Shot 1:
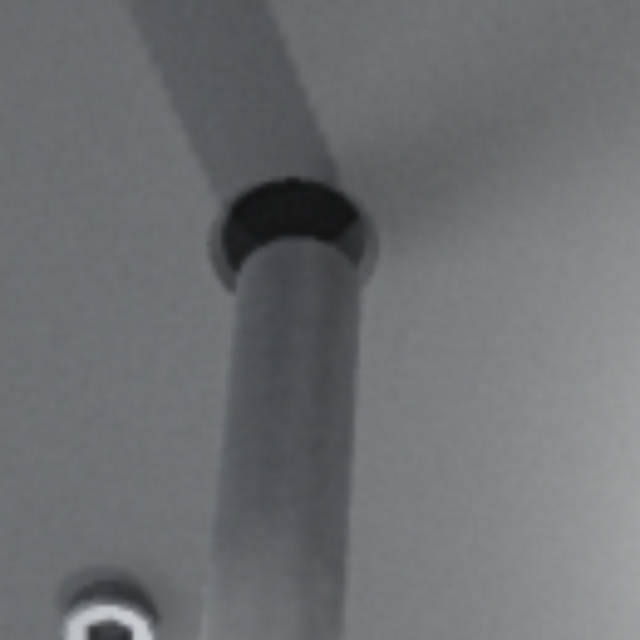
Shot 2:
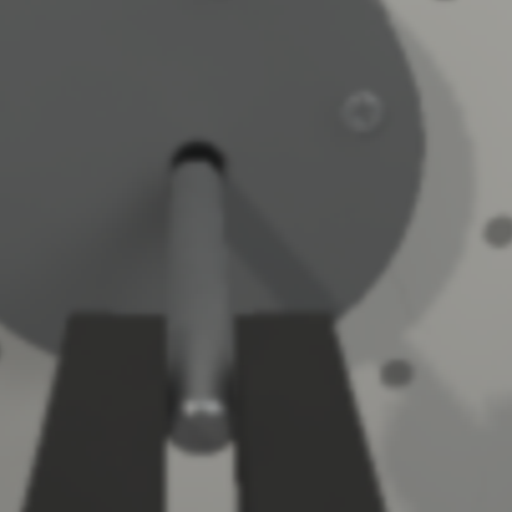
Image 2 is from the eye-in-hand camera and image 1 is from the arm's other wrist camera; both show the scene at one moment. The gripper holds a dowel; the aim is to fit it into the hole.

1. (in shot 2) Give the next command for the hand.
It's lined up and straight, so slide it straight in.
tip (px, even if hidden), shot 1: (299, 283)
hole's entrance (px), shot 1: (293, 247)
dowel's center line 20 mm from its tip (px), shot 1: (278, 563)
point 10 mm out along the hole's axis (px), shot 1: (289, 378)
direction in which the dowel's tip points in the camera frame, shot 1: [0.05, -0.76, 0.64]
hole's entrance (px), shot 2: (198, 169)
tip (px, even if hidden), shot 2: (195, 181)
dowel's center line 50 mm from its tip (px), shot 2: (200, 400)
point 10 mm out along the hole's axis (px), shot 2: (196, 202)
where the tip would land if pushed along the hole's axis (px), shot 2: (196, 171)
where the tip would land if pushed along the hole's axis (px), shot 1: (300, 244)
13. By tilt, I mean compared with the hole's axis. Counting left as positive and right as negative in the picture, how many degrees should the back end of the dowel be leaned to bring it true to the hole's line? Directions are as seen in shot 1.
-2°
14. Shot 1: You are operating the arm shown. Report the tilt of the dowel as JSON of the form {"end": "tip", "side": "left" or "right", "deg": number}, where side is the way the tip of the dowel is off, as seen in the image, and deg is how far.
{"end": "tip", "side": "right", "deg": 2}
